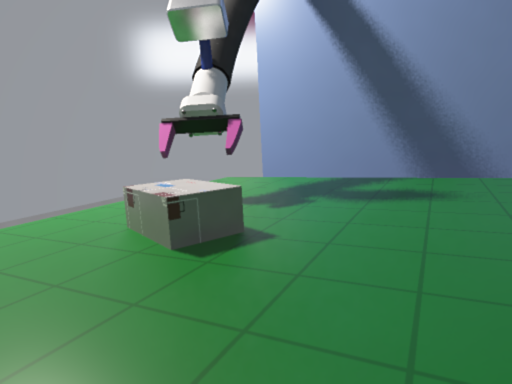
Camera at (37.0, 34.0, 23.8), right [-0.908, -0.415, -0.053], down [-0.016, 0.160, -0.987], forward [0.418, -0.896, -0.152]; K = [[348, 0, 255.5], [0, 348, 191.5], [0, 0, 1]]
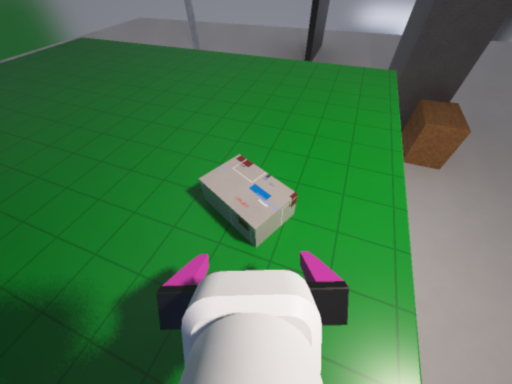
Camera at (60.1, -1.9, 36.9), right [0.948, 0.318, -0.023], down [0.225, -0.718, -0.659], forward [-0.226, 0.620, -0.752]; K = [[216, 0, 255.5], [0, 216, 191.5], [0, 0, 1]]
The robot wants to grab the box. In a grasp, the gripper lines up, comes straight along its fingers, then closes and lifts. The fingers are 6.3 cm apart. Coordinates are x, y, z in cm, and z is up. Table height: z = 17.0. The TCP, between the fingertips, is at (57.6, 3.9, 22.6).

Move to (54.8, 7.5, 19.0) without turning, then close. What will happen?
It slips out as the fingers close.

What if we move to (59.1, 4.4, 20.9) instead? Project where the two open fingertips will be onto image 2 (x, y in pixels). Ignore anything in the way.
(233, 270) and (317, 268)
